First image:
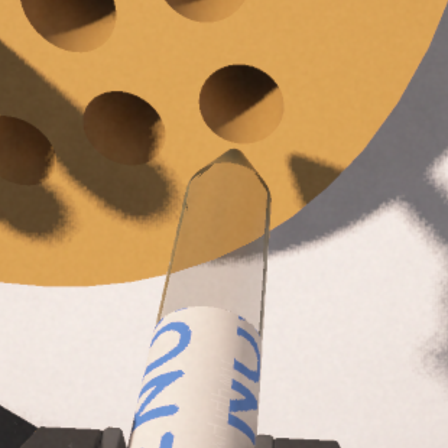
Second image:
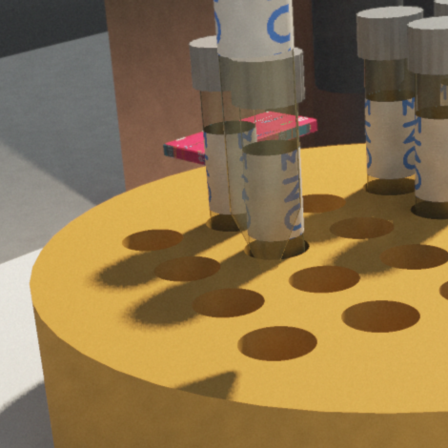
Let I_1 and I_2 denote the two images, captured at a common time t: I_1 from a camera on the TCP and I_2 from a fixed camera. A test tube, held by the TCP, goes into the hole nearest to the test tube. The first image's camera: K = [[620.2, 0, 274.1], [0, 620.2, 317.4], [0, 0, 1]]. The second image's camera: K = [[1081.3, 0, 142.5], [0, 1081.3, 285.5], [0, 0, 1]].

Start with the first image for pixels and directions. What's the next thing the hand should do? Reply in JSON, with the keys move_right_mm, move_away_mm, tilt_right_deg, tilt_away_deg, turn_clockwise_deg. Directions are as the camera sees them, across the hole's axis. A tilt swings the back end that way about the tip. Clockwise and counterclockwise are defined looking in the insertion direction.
{"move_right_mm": -0.1, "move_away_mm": -0.7, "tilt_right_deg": 0, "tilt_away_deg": 0, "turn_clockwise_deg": 0}
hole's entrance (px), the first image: [241, 105]
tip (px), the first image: [234, 157]
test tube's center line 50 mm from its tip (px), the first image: [202, 378]
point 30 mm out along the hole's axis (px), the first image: [228, 195]
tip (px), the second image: [269, 267]
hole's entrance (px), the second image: [277, 343]
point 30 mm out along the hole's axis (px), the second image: [268, 208]
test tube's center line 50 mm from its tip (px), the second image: [253, 19]
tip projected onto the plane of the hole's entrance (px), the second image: [273, 343]
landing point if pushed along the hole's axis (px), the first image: [241, 109]

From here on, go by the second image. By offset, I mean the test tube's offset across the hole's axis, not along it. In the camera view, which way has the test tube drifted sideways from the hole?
To the left

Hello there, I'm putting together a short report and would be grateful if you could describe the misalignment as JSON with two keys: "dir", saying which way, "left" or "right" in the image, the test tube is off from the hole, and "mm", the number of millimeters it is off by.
{"dir": "left", "mm": 0.7}
